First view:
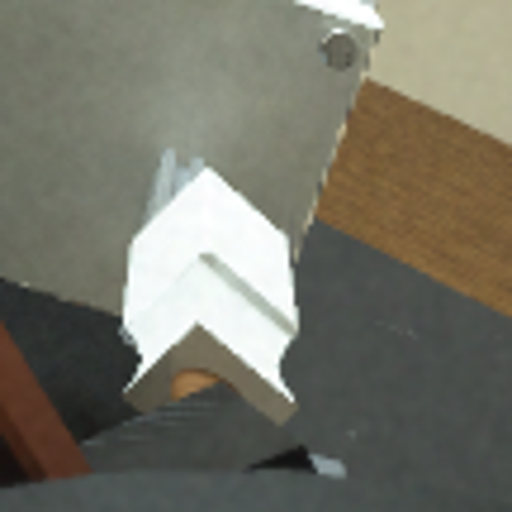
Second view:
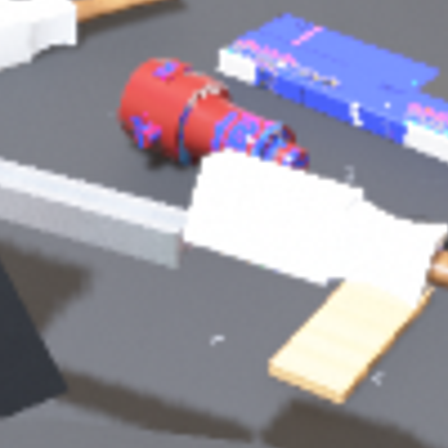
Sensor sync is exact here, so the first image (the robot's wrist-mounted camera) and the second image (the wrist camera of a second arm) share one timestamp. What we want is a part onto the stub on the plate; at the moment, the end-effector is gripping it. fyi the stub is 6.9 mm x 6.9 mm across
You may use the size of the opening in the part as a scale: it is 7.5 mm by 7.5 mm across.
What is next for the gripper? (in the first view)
Tilt the part's rear end 5° to the near side, pivoting on its leading end. Turn it 25° counterclockwise, as seen from its rear end. Move the part 5 mm left and 7 mm to the far side. Then guide it straight on.
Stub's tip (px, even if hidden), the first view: (163, 285)
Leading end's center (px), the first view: (209, 242)
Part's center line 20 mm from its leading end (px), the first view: (209, 316)
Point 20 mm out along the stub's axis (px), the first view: (156, 346)
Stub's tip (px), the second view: (185, 240)
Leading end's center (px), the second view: (205, 194)
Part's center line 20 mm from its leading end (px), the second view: (320, 230)
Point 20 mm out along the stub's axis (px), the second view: (298, 272)
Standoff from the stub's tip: 2 mm
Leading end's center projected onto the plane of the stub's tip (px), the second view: (195, 191)
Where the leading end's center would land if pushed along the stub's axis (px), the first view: (209, 238)
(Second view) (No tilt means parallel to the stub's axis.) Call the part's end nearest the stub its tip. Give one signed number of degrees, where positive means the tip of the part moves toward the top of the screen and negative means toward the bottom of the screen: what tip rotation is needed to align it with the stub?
-2
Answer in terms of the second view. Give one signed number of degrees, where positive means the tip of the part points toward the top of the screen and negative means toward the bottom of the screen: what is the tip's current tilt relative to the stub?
2
